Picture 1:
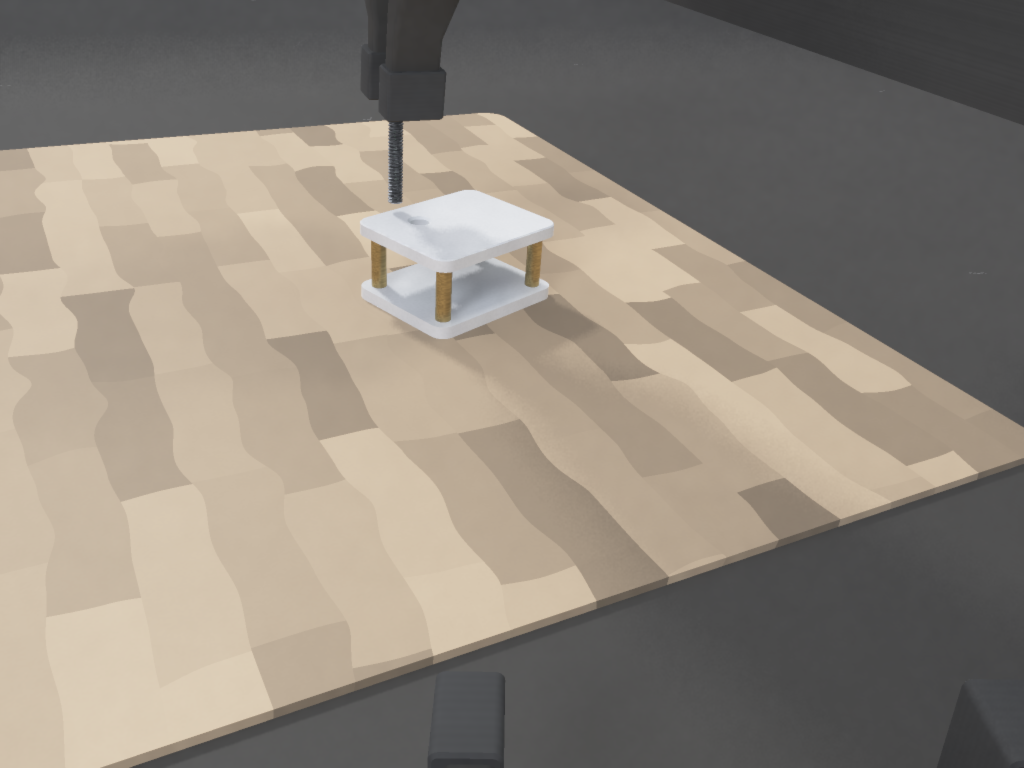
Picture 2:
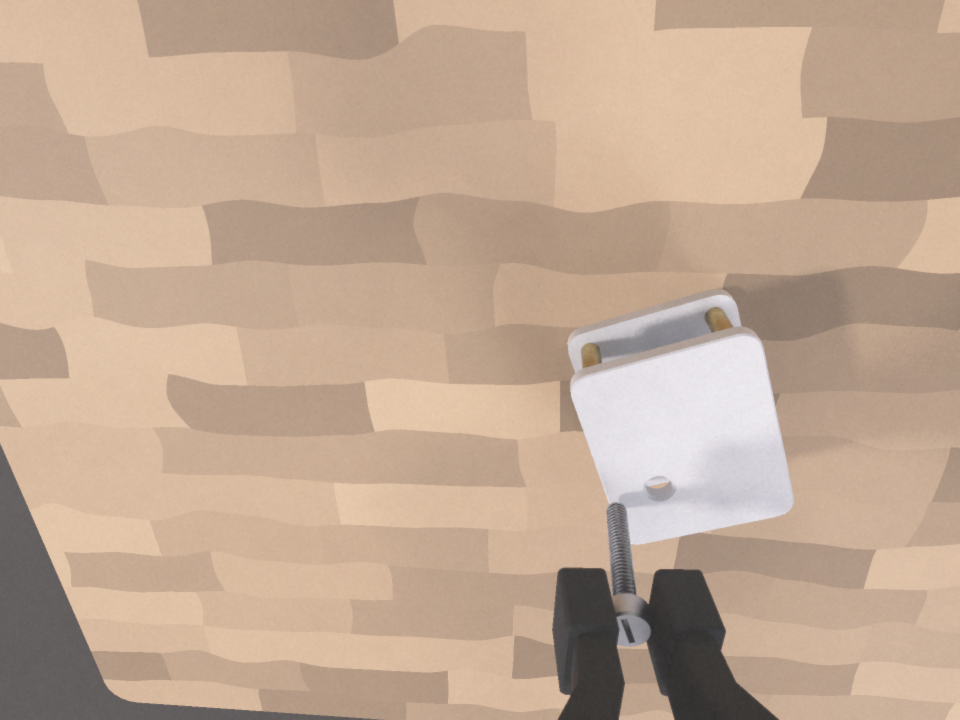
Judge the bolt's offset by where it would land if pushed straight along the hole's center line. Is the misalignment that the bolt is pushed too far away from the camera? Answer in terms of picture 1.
Yes
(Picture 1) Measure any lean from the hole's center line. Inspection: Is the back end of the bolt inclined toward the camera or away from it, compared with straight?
The back end is inclined 2° away from the camera.
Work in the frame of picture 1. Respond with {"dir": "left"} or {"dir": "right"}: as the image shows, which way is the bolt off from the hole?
{"dir": "left"}
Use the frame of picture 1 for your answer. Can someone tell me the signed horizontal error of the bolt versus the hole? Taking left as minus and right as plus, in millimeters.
-7.9 mm
